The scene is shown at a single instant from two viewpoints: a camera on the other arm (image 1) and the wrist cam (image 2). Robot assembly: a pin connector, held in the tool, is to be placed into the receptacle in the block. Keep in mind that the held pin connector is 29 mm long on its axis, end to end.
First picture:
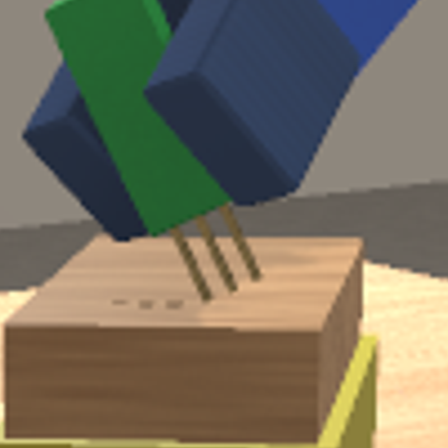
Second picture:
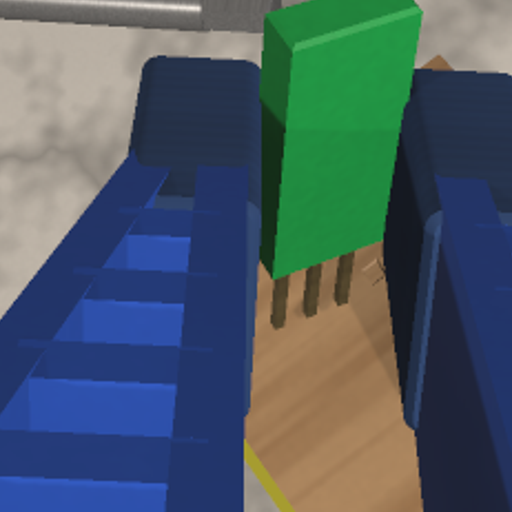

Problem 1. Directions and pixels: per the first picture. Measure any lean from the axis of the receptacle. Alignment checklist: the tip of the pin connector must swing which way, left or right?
left
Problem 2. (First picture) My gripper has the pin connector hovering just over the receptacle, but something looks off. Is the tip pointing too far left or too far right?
Too far right.
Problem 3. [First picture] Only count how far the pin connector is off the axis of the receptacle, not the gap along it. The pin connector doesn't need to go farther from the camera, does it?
Yes, it does.
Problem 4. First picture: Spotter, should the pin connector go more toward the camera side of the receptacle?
No
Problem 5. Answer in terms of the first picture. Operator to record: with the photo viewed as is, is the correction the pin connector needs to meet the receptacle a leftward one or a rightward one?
Leftward
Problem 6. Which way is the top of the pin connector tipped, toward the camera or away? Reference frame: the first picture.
toward
